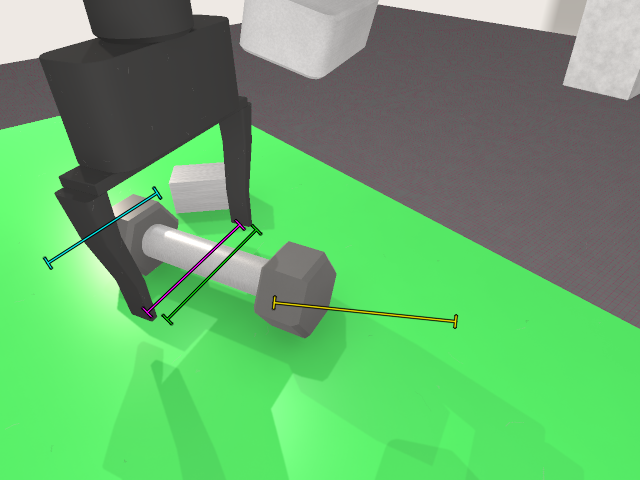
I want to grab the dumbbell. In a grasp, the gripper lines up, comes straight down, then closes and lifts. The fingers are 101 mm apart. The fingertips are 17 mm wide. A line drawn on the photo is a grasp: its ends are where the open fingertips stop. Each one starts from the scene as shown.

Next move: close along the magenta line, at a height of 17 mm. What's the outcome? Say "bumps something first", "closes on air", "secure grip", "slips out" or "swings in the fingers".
secure grip

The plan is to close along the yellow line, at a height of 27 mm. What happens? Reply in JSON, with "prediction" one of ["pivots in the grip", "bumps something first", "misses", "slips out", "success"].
{"prediction": "bumps something first"}

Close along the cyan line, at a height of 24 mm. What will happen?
The fingers miss it, and close on air.
